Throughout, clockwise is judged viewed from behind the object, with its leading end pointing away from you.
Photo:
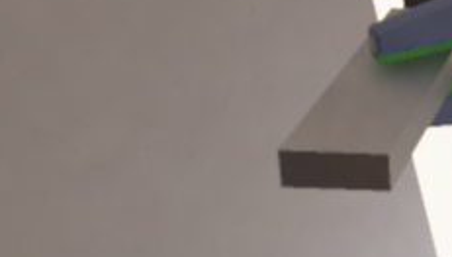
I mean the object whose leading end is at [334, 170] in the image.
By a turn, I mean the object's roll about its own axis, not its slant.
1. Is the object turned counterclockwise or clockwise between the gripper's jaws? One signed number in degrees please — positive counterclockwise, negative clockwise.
5
